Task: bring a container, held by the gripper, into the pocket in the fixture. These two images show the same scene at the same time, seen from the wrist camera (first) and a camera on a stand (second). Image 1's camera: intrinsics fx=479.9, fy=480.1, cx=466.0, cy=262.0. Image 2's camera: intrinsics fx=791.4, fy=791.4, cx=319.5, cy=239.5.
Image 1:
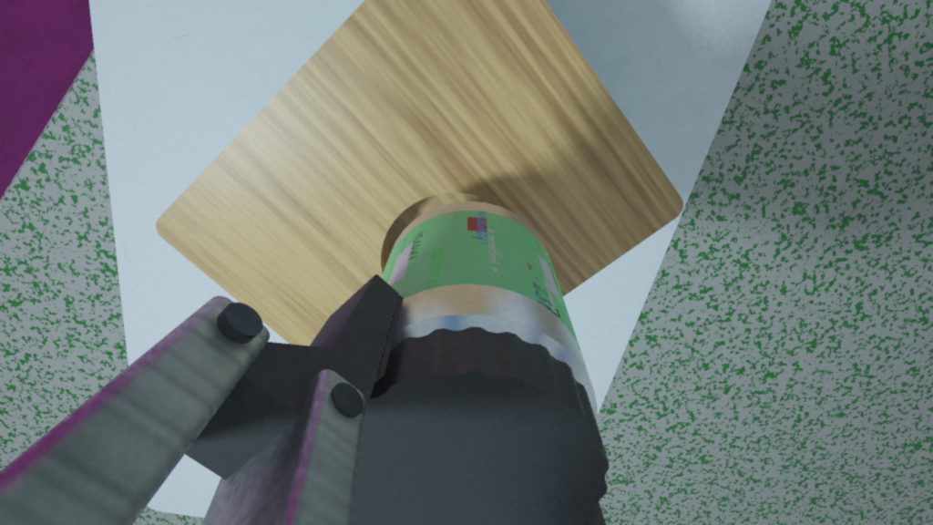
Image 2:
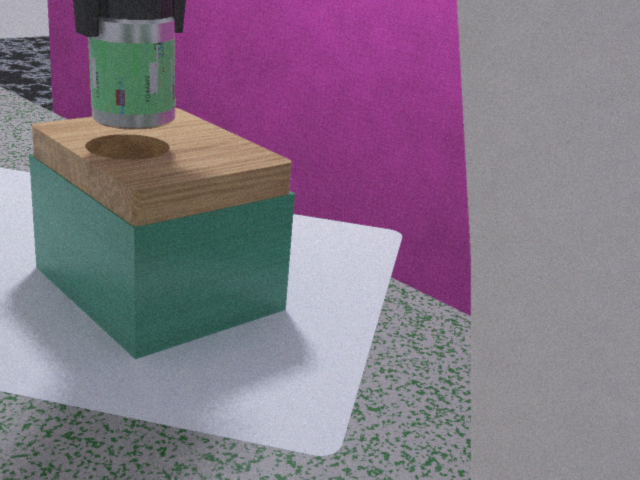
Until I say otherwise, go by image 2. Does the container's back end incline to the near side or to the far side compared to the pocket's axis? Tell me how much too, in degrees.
1° to the far side
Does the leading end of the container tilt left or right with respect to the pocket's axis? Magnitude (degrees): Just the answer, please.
1° right
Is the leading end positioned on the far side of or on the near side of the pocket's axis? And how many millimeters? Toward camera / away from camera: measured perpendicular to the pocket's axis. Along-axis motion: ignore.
6.0 mm to the near side
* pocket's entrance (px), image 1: (455,264)
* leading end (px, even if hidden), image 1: (469,276)
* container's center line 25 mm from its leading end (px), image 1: (468,319)
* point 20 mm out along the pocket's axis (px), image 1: (453,291)
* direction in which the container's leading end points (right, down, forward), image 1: [0.01, -0.44, 0.90]
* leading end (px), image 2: (134,119)
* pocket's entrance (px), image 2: (127,146)
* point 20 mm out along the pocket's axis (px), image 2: (127,116)
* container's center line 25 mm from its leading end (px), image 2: (133,80)
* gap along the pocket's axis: 19.7 mm
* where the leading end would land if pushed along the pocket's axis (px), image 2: (134,149)
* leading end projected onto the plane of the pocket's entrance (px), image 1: (469,251)
